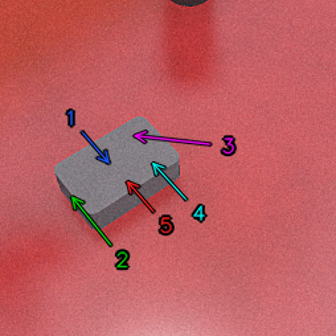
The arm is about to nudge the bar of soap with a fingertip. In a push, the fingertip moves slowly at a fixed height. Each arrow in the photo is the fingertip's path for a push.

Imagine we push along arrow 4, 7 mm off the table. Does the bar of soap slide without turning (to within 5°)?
No.
